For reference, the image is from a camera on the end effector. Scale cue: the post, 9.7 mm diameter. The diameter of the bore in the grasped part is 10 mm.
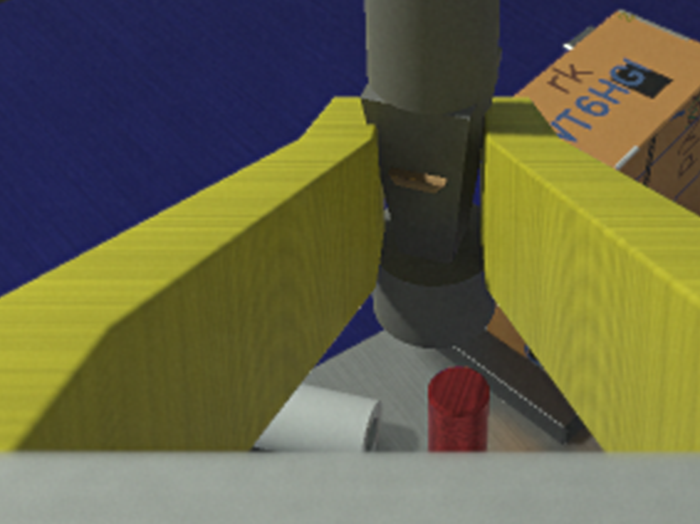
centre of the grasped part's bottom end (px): [434, 301]
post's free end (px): [458, 388]
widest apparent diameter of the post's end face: 54 px
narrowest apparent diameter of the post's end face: 44 px
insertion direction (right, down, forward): [0.00, 0.75, 0.66]
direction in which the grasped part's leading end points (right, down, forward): [0.00, 0.75, 0.66]
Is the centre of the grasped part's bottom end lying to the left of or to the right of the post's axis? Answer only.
left
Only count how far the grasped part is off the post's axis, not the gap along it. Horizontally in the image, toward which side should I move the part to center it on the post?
The right.
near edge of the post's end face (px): [458, 411]
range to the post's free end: 18.5 cm
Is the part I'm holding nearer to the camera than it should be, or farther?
It's farther than it should be.
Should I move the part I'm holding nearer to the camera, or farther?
I should move it nearer.
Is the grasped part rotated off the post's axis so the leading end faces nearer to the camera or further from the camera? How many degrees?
0°
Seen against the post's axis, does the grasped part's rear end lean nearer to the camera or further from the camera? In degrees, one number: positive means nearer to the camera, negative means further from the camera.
0
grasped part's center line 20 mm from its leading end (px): [433, 202]
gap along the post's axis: 19 mm
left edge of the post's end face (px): [431, 388]
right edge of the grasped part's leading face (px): [495, 302]
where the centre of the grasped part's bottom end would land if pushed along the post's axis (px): [435, 383]
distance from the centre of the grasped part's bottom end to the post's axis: 4 mm
